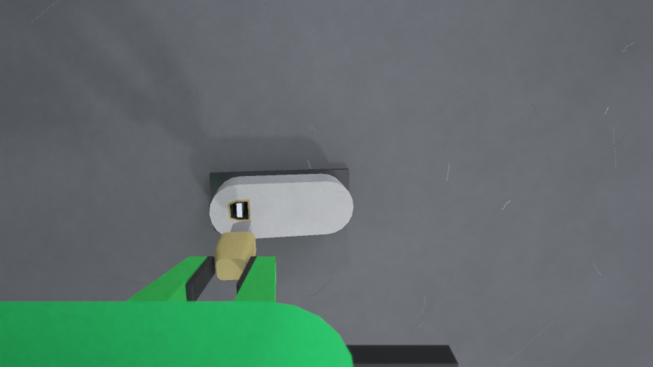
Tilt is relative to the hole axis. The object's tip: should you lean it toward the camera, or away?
away
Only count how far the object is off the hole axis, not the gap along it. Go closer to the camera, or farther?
Closer.
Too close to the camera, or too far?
Too far.
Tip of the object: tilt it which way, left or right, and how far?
2° to the left
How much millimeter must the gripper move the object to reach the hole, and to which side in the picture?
3.1 mm to the left
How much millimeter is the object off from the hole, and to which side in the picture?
3.1 mm to the right
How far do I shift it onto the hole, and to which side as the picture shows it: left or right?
3.1 mm to the left
